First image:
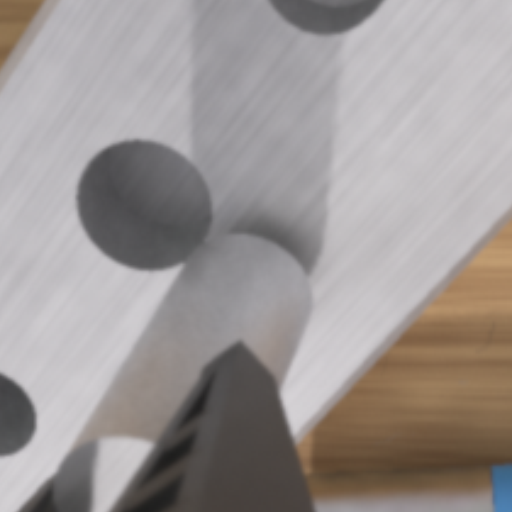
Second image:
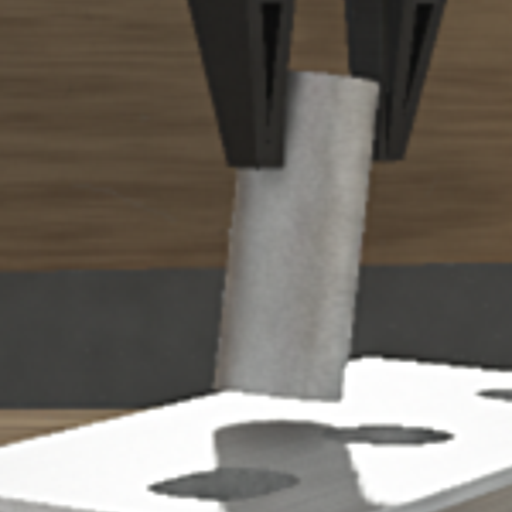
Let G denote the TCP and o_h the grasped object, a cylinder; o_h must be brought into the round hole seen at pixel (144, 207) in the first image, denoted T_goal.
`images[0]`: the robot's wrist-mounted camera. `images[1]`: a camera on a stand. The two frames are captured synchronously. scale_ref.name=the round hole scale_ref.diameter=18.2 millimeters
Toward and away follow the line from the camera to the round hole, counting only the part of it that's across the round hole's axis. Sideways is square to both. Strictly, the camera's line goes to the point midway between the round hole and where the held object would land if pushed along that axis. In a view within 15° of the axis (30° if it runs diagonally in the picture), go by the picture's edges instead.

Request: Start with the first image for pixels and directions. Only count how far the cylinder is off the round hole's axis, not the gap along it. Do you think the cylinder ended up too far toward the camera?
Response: No

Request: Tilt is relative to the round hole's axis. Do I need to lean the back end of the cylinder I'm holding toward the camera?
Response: Yes.

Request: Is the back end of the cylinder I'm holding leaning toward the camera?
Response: No.

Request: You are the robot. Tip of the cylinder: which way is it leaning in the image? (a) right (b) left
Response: a

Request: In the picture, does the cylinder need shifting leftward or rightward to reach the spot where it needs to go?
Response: It needs shifting leftward.

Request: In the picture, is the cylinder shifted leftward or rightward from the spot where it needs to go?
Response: It's shifted rightward.

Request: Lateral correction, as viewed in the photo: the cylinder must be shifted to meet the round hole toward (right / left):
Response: Left
